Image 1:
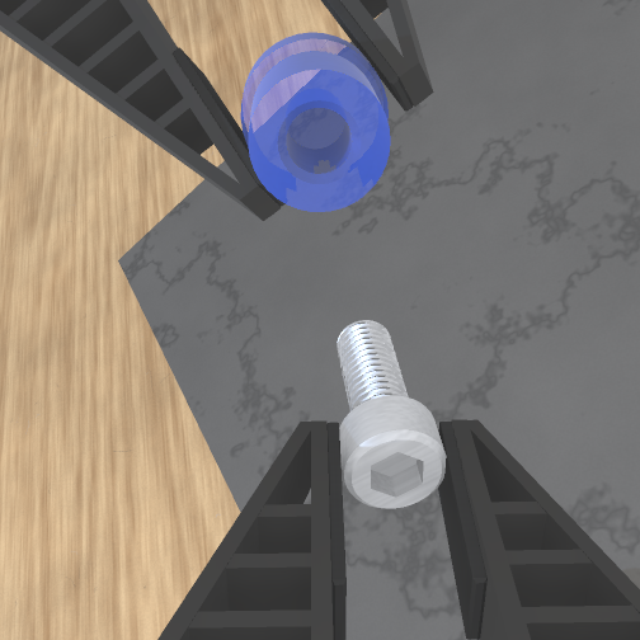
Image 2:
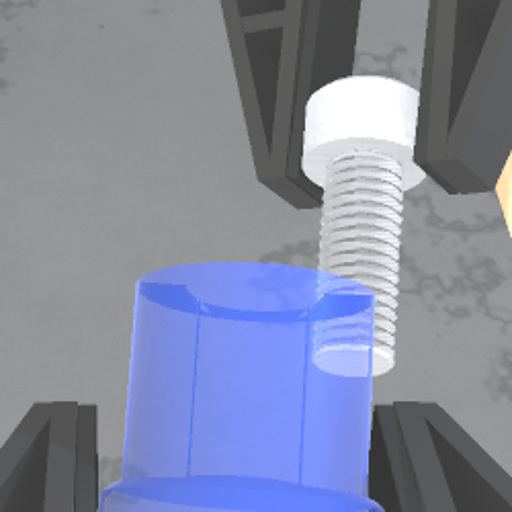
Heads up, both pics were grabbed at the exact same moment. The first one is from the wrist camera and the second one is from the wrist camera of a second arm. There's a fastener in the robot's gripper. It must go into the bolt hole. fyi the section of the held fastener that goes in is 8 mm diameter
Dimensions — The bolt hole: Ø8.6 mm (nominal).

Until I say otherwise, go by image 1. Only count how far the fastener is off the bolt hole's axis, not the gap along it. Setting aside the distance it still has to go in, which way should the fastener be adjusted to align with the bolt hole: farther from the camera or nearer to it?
Nearer

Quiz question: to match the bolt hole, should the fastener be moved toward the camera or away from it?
Toward it

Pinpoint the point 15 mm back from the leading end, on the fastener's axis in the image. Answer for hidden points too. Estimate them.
x=379, y=406

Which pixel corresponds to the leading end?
x=363, y=342

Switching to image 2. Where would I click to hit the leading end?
x=352, y=363

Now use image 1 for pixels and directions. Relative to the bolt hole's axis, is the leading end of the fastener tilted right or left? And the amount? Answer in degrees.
2° left

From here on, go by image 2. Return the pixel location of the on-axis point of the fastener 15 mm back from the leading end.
x=361, y=221

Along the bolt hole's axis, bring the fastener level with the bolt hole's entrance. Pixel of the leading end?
x=352, y=371

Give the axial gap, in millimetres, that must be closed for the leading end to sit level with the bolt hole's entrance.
1 mm

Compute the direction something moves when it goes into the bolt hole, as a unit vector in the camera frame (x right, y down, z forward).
[-0.08, 0.97, -0.22]

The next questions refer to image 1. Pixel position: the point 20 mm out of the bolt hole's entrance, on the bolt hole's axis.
x=326, y=186

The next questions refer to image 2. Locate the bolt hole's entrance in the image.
x=254, y=294

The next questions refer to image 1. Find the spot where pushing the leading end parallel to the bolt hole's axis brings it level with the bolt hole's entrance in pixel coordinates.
x=363, y=339

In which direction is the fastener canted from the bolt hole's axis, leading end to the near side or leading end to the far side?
near side

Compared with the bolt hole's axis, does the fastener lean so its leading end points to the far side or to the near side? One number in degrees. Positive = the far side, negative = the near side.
-9

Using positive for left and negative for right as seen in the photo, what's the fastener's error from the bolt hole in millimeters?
-1 mm

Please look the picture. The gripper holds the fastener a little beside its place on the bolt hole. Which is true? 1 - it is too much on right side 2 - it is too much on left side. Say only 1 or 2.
1

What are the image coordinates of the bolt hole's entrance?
x=319, y=143

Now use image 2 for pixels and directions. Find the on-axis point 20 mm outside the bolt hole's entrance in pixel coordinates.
x=269, y=53

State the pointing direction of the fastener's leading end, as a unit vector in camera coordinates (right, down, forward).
[-0.11, 0.92, -0.37]

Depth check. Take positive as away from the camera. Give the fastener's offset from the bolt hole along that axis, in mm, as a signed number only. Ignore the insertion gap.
+28

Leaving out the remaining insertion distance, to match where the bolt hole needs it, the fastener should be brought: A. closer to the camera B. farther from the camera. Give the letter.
A

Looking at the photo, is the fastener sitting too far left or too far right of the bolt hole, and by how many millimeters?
Too far right, 9 mm

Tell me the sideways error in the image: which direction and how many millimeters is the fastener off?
Right, 9 mm
